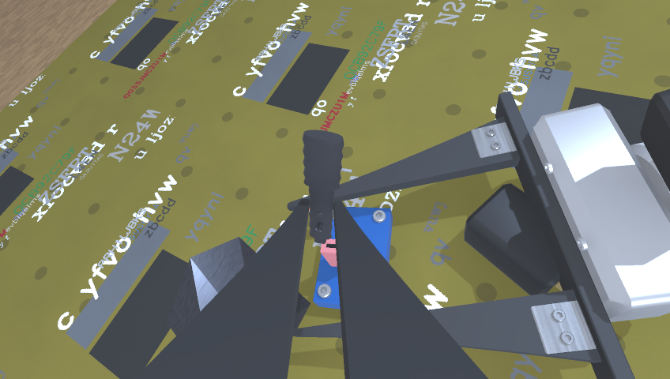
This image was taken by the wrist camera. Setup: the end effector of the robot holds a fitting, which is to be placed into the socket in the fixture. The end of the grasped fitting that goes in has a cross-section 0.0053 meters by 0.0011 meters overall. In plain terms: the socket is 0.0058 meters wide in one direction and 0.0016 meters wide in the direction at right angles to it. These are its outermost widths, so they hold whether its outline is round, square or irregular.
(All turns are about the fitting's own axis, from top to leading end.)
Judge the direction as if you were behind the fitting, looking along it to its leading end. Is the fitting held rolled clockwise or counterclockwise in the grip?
clockwise
